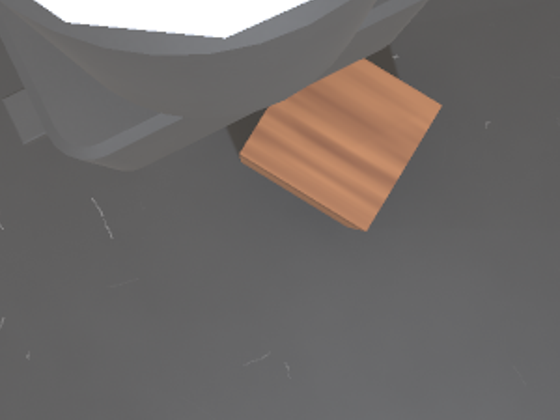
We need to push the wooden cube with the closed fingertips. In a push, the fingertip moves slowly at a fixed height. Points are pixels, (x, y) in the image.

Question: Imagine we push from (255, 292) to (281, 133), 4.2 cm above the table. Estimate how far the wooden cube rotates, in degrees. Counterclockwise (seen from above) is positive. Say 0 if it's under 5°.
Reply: -31

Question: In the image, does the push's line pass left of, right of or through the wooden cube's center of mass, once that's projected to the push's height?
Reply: Left of it

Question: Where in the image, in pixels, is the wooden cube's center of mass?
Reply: (332, 136)

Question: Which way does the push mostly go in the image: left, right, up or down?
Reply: up
